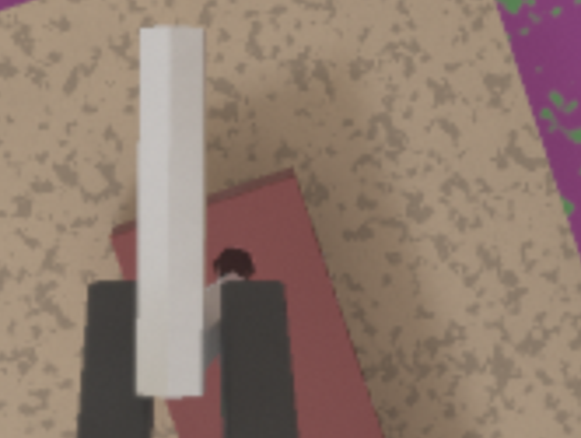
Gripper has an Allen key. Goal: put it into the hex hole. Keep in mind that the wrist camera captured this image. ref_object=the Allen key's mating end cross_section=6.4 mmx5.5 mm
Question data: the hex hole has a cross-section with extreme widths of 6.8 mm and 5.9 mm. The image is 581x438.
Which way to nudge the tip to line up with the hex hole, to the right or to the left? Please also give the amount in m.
right, 0.0003 m

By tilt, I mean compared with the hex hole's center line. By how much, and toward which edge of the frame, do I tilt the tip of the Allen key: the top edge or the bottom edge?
9.8° toward the top edge

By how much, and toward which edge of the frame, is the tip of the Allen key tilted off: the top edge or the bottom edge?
9.8° toward the bottom edge

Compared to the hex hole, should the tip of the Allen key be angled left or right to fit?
Left.

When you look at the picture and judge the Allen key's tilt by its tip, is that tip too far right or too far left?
The tip is too far right.

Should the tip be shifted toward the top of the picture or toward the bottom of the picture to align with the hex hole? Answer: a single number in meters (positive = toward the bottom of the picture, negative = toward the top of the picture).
0.0010

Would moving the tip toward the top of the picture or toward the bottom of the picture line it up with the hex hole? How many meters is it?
down, 0.0010 m

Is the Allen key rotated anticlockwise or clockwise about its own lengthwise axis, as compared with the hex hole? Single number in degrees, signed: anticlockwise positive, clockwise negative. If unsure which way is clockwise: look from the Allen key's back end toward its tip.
-18.5

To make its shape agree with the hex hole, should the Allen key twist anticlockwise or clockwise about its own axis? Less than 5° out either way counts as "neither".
anticlockwise

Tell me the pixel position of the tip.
(232, 295)

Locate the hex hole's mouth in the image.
(234, 267)

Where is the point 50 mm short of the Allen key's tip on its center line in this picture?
(201, 324)

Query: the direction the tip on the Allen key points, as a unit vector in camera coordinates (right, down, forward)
[0.11, 0.13, 0.99]

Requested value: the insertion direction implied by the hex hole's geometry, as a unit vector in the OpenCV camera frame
[0.04, -0.04, 1.00]

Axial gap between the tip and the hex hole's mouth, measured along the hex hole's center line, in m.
Hard to tell from nearly end-on: roughly 0.0150 to 0.0390 m. A side view would help.

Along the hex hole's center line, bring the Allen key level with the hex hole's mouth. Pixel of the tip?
(232, 260)
